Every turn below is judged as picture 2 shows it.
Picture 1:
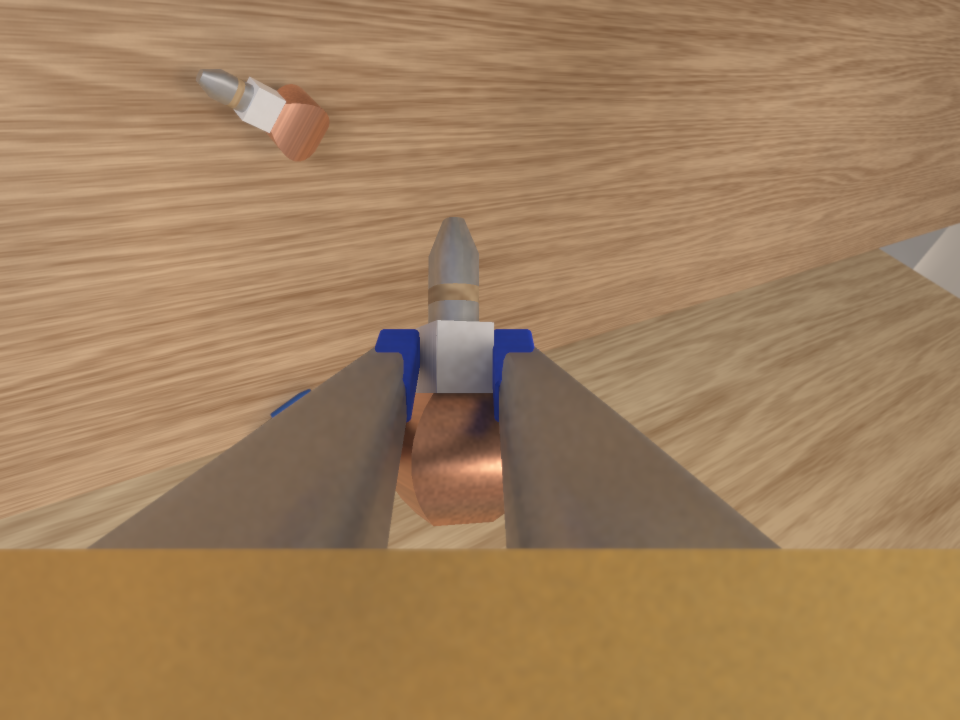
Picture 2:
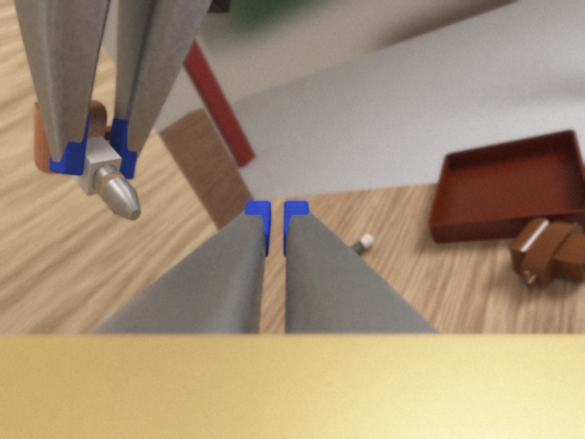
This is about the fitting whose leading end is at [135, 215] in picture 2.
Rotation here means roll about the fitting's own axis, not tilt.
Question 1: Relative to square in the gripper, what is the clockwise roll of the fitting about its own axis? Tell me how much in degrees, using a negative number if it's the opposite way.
-19.2
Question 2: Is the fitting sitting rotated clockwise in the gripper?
No
